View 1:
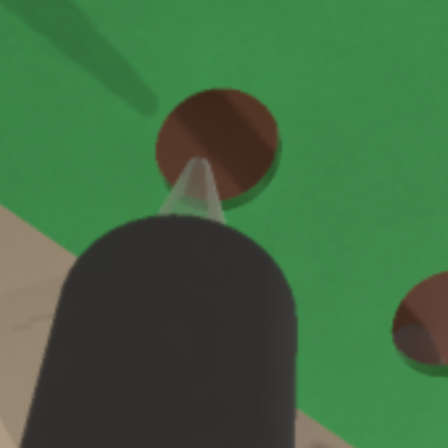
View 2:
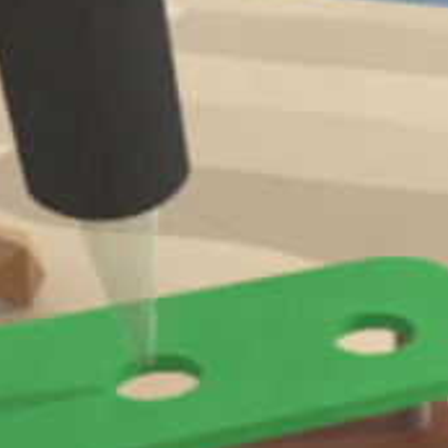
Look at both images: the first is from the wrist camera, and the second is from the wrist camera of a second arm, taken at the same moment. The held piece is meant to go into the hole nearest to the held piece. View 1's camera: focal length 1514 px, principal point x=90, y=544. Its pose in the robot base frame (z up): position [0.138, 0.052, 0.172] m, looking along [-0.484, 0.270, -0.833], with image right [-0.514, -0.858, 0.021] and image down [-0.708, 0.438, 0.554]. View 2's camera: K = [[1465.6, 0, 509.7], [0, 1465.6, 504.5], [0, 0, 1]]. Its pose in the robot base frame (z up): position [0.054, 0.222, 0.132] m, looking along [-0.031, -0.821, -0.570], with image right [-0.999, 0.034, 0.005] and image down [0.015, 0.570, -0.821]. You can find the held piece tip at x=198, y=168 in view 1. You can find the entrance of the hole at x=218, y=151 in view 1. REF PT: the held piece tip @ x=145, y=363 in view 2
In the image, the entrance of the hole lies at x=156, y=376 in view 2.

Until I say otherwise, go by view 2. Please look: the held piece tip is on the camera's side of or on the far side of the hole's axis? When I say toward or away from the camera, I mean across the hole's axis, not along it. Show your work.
View 2: tip at x=145, y=363, hole at x=156, y=376
View 1: tip at x=198, y=168, hole at x=218, y=151
Let g be the gap along the axis, d the offset away from view 2's camera, and s the offset to the right in view 2
s ≈ -1.0 mm
In view 2 it looks 1.8 mm out along the axis: 0.88 g + 0.48 d = 1.8
In view 1 it looks -2.0 mm across the axis (right is positive): 0.89 d + 0.46 s = -2.0
Solving: g = 3.0 mm, d = -1.7 mm
Answer: camera's side
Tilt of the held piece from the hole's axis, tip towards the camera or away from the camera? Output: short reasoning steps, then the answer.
Tip at x=145, y=363
30 mm back along its center line: x=102, y=143
If it were straight, that would be at x=108, y=123
The difference has a component of 15.9 px towards the camera
At about 3.26 px/mm, that's 15.9 / 3.26 = 4.9 mm
Its back end leans asin(4.9 / 30) = 9° that way, so its tip points away from the camera
Answer: away
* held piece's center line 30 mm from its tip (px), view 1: x=172, y=350
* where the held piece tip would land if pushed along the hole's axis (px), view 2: x=148, y=384
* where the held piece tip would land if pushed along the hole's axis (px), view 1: x=195, y=156
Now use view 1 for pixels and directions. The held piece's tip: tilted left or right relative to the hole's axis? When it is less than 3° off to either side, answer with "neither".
right
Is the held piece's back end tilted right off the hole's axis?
no
